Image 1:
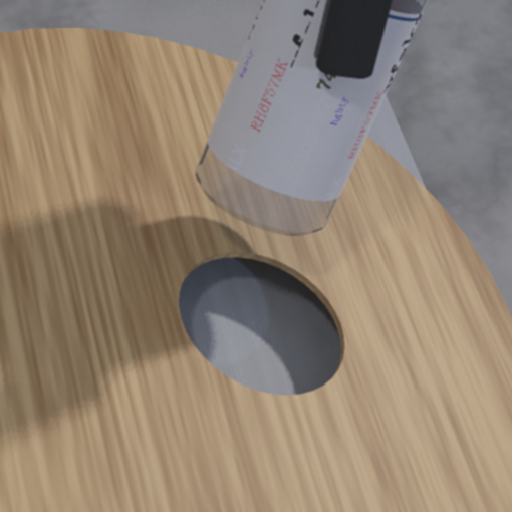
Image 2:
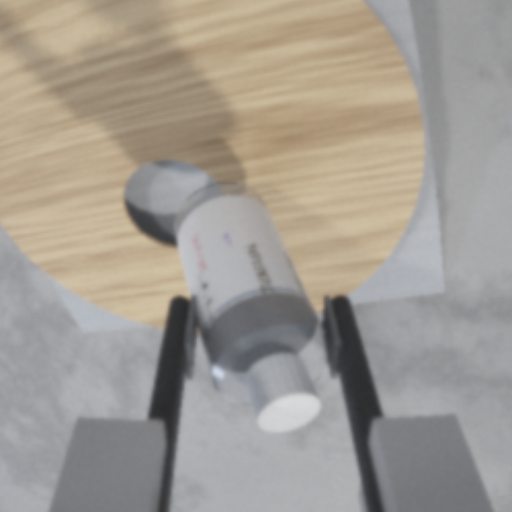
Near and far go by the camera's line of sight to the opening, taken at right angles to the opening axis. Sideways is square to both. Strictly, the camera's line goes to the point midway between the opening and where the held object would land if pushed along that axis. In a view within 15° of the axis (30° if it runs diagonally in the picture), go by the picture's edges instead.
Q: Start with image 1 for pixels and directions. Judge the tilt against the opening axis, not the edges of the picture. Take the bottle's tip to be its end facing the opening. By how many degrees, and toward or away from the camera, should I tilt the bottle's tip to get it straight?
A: 20 degrees, away from the camera.
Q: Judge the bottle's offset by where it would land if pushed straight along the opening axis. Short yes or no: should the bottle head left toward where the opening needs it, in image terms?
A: No
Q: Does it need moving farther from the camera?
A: No.
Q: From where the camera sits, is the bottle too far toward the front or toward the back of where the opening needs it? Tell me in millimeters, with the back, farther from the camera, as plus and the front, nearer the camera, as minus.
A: +15 mm
